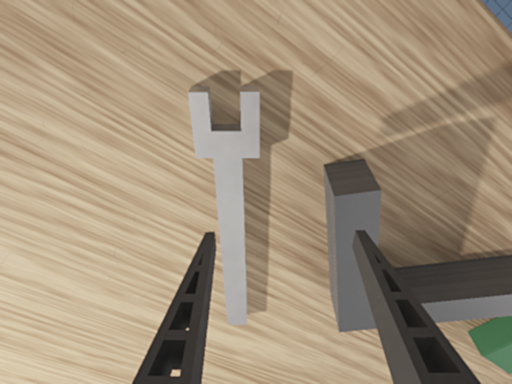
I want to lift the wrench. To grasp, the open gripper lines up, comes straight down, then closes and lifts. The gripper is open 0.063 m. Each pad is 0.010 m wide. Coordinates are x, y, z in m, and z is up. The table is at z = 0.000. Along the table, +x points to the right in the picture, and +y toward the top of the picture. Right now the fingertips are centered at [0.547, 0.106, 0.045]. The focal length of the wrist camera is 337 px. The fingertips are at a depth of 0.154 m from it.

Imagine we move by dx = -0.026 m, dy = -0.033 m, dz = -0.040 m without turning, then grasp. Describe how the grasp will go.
It's held firmly, and lifts cleanly.

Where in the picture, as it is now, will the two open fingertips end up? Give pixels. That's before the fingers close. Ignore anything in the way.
[183, 234] and [286, 233]

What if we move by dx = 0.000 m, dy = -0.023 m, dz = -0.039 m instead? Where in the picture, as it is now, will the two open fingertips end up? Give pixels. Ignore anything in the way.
[224, 222] and [331, 221]

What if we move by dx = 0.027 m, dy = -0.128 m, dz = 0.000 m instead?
[269, 379] and [362, 378]
